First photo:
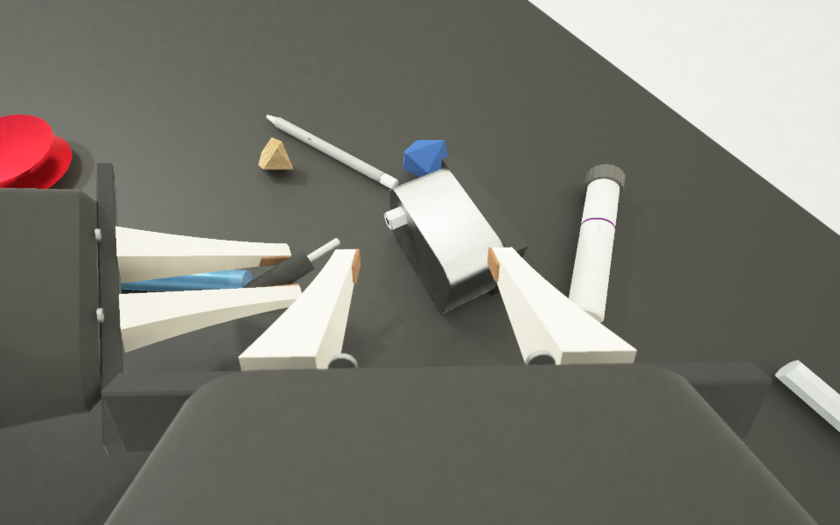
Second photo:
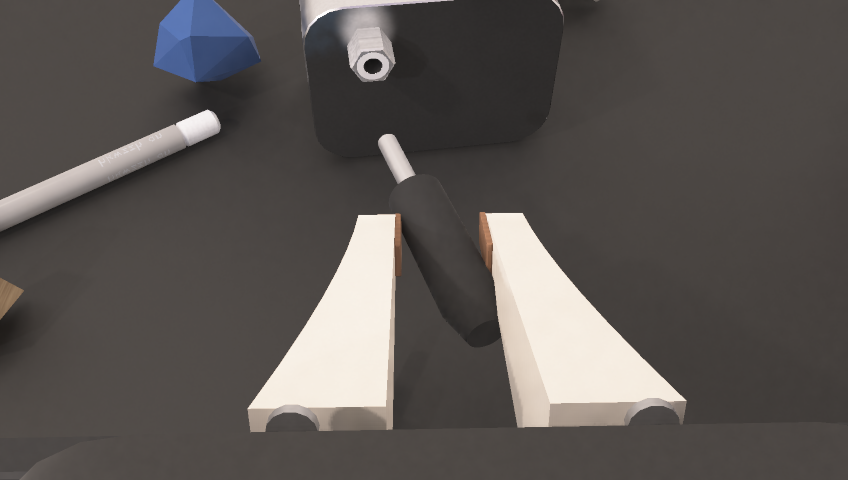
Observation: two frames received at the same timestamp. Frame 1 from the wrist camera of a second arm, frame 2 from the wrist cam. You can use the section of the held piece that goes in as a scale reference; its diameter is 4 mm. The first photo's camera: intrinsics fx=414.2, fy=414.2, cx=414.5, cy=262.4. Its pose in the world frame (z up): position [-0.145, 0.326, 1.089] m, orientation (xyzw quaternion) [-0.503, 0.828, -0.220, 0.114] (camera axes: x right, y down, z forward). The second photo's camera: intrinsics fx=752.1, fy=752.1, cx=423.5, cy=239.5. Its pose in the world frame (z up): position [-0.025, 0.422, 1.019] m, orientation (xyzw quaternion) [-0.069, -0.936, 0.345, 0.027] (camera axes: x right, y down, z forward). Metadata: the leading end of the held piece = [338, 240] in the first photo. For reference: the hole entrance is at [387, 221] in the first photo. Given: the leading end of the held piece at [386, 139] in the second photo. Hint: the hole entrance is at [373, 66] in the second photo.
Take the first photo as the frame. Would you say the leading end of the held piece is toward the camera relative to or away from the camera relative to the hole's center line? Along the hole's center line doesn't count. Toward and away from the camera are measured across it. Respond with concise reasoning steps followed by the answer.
The first photo: leading end at [338, 240], hole at [387, 221]
The second photo: leading end at [386, 139], hole at [373, 66]
Let g be the gap along the axis, d the offset away from the first photo's camera, and s the offset downward in the first photo
s ≈ -0.6 mm
In the first photo it looks 26.0 mm out along the axis: 0.97 g + 0.23 d = 26.0
In the second photo it looks 0.1 mm across the axis (right is positive): -0.61 d + 0.8 s = 0.1
Solving: g = 27.0 mm, d = -1.0 mm
=> toward
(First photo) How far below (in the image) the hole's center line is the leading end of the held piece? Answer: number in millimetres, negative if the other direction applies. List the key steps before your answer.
Leading end at [338, 240], hole at [387, 221]
Gap along the axis ≈ 26.9 mm
Pushed straight in, it lands at [387, 220]
Its miss has a component of 1.1 px up in the image
Scale that way ≈ 1.97 px/mm
Offset = 1.1 / 1.97 = 0.6 mm
=> -0.6
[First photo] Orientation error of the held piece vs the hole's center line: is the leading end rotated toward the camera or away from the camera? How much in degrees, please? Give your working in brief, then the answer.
If it were straight, the held piece would be seen about 84° from end-on
It's seen about 76° from end-on
Its tail end leans 84 - 76 = 8° toward the camera, so its leading end points away from the camera
=> away, 8°
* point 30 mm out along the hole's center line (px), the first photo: [333, 244]
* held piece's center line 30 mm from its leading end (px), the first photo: [285, 273]
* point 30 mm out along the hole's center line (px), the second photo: [387, 153]
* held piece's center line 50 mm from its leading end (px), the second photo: [480, 321]
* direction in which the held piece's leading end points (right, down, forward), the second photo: [-0.35, -0.69, 0.63]
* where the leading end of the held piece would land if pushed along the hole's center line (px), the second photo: [372, 62]
